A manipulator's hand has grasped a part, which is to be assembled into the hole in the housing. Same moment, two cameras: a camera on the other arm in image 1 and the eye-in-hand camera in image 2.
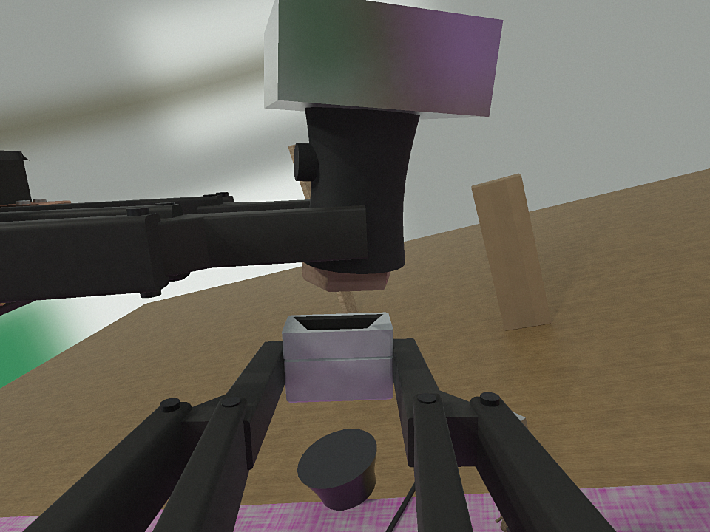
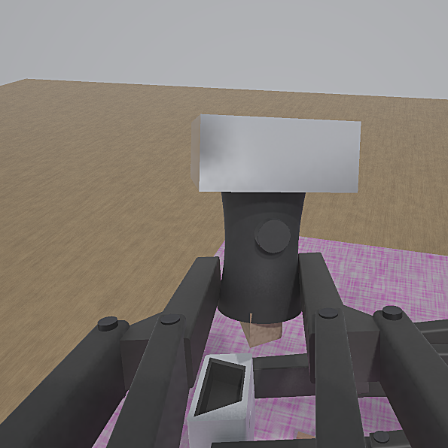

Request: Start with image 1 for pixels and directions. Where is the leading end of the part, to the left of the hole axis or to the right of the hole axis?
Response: Right

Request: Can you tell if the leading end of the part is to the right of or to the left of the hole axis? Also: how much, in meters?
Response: 0.0050 m right

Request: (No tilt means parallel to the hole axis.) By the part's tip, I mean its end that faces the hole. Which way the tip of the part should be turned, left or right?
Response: It should be turned to the right.

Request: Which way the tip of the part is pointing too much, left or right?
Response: It points too much to the left.

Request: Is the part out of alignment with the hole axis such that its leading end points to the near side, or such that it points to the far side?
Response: Far side

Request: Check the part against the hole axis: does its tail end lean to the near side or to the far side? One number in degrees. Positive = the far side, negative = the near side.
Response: -4

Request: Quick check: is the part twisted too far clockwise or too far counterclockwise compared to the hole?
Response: counterclockwise

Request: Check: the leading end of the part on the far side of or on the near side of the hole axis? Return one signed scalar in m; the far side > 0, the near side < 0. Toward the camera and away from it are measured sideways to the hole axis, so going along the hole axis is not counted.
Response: -0.0131

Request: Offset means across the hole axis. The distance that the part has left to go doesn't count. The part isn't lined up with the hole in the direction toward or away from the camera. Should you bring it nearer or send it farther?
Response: Farther
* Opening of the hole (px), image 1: [337, 322]
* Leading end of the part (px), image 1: [351, 284]
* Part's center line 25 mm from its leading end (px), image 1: [356, 205]
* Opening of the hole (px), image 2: [223, 383]
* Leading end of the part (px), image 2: [258, 328]
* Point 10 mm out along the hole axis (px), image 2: [221, 356]
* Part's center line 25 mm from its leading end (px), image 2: [261, 258]
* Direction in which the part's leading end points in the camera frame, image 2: [-0.03, 1.00, 0.07]
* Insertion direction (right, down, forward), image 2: [0.05, 0.99, 0.16]
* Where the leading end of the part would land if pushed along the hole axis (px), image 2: [261, 373]
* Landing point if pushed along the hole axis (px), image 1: [353, 335]

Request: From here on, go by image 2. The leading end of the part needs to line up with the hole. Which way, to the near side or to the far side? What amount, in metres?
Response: 0.0037 m to the near side

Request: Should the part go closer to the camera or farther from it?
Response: Closer
